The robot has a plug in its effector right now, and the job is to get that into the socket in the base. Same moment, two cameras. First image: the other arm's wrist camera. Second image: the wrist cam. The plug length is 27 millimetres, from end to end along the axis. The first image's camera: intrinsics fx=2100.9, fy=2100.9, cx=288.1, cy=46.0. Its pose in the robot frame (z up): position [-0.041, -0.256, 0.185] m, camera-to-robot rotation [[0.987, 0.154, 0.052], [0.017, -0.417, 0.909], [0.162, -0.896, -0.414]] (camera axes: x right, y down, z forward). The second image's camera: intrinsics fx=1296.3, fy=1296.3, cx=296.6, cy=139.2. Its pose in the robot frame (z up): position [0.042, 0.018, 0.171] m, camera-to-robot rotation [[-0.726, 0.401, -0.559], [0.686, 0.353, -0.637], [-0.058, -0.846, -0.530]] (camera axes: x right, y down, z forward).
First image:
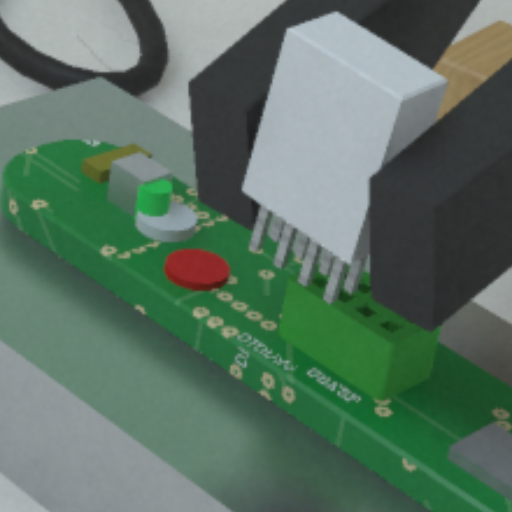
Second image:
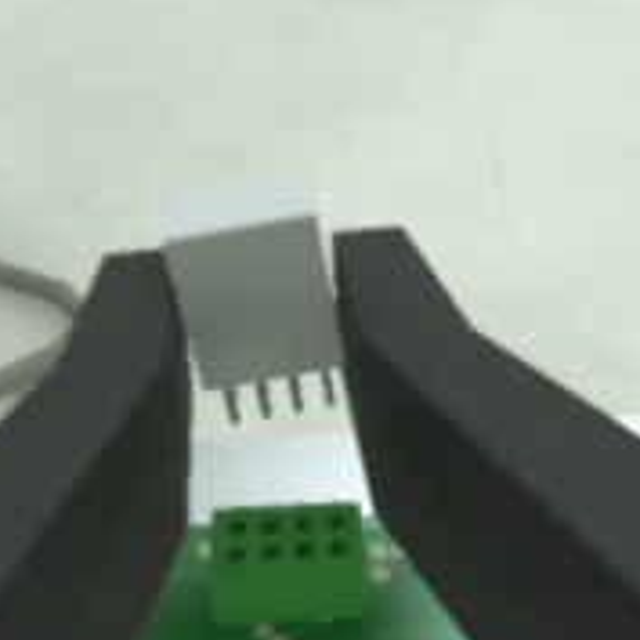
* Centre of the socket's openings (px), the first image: (365, 298)
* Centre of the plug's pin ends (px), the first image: (302, 268)
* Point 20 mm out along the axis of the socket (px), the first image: (398, 140)
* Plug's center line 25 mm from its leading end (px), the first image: (363, 68)
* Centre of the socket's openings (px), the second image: (286, 537)
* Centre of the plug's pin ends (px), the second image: (282, 400)
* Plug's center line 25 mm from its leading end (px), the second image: (240, 218)
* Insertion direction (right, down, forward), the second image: [0.06, 0.85, 0.53]
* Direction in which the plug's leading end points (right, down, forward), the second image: [0.16, 0.83, 0.54]
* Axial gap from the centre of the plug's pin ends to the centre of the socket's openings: 8 mm
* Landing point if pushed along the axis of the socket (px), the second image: (286, 451)
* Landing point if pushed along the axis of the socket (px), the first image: (290, 330)

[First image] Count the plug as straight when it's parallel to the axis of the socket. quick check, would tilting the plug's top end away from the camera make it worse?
no

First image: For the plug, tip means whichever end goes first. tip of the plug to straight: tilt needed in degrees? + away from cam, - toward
-3°

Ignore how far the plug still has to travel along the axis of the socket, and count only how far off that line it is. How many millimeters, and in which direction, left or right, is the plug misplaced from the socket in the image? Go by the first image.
7 mm, left

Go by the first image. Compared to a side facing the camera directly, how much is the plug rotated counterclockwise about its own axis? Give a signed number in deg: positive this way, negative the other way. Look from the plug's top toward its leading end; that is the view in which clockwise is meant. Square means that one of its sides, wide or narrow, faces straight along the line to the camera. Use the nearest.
-30

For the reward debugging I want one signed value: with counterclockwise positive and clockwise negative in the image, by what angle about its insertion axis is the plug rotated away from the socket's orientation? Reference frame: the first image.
4°

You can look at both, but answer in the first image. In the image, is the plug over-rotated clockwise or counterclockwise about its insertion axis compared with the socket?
counterclockwise

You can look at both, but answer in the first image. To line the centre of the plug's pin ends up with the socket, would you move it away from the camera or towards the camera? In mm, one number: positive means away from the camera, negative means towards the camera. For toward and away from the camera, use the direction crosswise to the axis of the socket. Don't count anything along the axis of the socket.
10

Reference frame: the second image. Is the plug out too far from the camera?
Yes

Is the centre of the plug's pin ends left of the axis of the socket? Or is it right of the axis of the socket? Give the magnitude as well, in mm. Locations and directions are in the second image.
Right, 1 mm
